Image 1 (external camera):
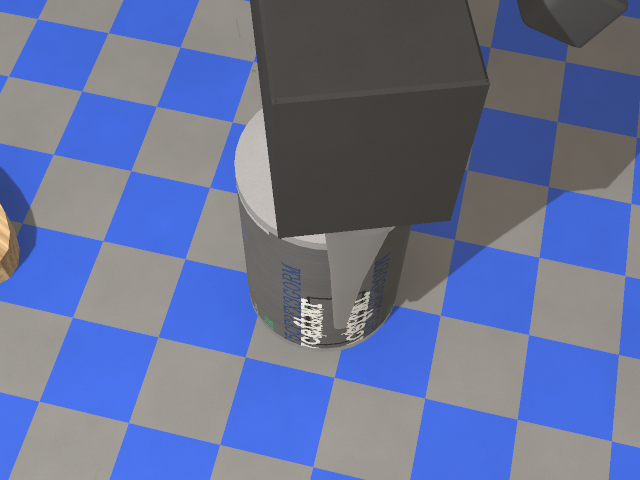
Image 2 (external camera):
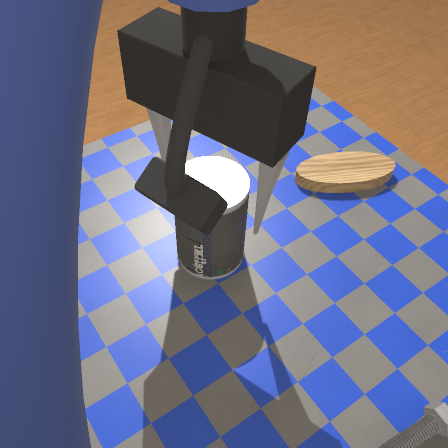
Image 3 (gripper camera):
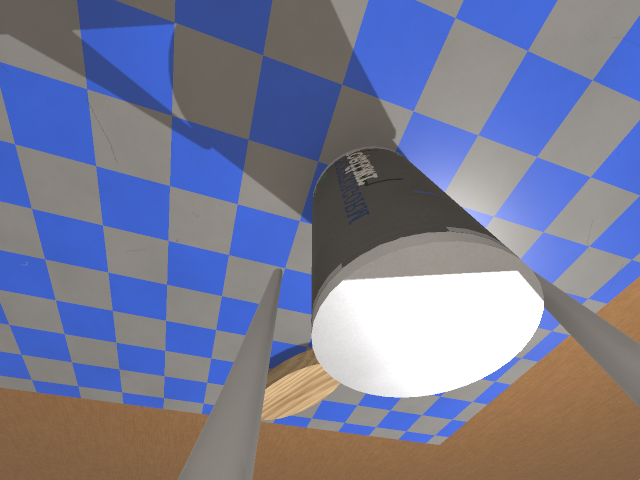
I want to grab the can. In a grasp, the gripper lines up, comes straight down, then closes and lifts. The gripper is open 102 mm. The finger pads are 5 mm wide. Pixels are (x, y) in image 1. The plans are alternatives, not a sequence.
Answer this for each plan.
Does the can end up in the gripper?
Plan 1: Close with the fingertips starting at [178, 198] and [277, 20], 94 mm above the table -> No.
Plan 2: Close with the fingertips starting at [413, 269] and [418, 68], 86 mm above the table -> No.
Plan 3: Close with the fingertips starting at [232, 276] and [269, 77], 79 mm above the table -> No.
